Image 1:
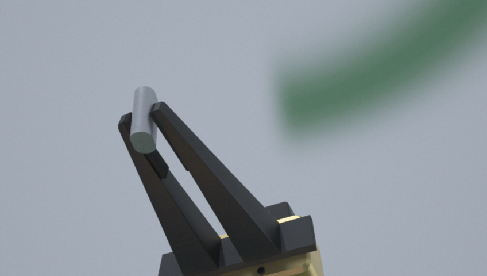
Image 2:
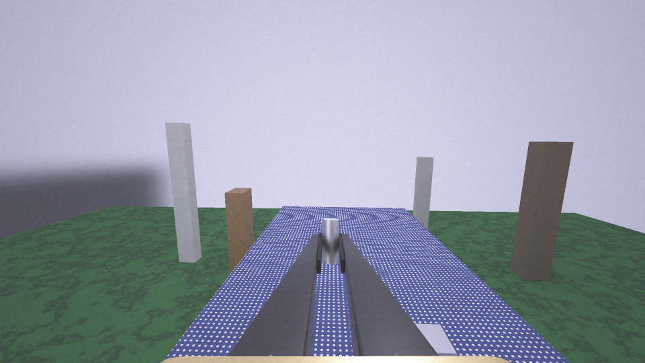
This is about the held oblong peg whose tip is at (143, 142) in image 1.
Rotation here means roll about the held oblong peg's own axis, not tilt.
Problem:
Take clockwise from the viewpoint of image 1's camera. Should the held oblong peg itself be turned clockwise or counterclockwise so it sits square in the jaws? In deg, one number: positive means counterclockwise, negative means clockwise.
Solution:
17

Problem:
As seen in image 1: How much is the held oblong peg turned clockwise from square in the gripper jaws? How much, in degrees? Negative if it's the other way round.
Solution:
17

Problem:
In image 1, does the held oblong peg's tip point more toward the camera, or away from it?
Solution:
Toward
